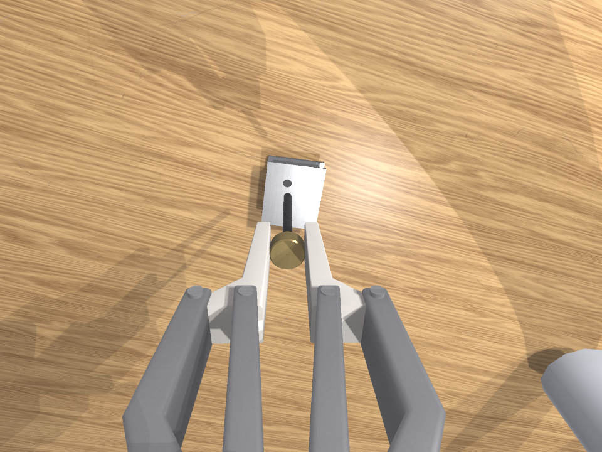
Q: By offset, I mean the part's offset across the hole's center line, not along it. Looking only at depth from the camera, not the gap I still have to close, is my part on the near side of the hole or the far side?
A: It's on the near side.
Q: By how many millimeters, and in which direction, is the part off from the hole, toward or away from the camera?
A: 6.9 mm toward the camera
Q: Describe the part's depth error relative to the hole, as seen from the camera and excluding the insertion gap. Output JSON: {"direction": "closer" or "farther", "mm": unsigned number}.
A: {"direction": "closer", "mm": 6.9}
